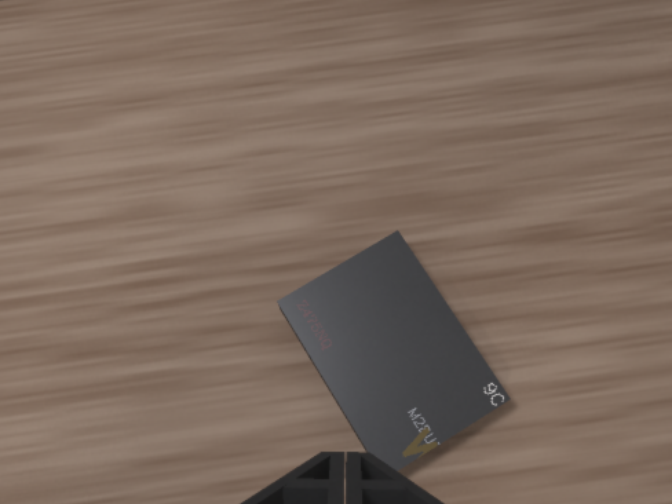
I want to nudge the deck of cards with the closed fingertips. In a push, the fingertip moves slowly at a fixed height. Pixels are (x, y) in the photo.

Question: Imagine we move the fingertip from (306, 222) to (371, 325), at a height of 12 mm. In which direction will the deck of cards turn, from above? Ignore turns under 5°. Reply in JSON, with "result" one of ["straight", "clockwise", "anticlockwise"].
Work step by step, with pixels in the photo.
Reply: In the photo, it goes mostly down.
The center of mass is at (390, 352).
The push's line passes through the center of mass.
Pushing down, through the center of mass, slides it with almost no turn.
Answer: {"result": "straight"}
